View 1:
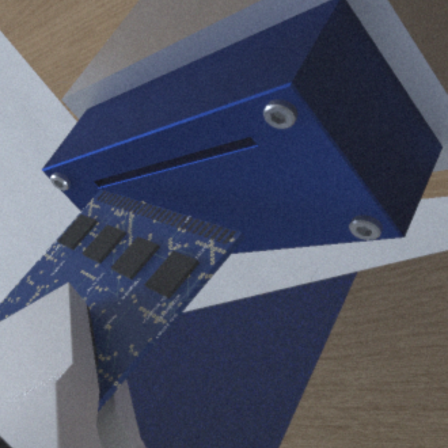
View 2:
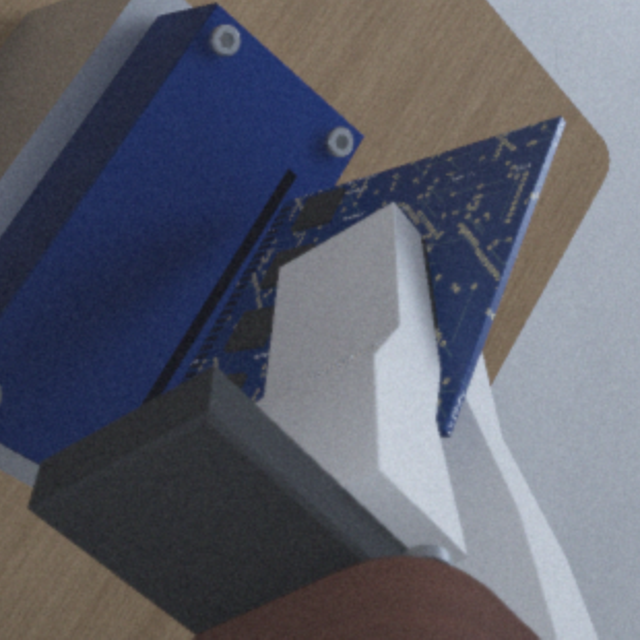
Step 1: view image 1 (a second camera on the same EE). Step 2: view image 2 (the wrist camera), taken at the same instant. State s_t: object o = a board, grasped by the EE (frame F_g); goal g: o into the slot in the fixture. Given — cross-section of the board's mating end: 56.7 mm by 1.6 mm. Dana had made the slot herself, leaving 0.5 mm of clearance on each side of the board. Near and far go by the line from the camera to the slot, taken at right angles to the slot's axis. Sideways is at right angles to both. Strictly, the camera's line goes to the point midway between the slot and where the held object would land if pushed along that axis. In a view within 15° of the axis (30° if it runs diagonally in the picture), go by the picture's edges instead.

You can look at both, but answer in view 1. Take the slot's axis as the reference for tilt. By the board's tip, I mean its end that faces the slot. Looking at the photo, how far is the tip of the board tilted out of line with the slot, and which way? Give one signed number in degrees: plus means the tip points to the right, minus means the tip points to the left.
8°

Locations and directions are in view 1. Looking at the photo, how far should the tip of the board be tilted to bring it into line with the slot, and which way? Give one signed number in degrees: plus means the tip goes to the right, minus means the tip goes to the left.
-8°

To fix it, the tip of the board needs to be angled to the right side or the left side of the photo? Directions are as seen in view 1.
It needs to be angled to the left side.

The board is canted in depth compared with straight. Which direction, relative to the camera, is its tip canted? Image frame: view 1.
Toward the camera

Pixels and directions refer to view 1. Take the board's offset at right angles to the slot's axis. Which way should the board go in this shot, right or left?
It should go left.

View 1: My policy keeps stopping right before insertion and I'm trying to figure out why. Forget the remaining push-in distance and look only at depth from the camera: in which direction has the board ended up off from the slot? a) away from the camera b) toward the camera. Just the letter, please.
b

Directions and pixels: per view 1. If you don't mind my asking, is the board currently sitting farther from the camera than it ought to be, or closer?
closer
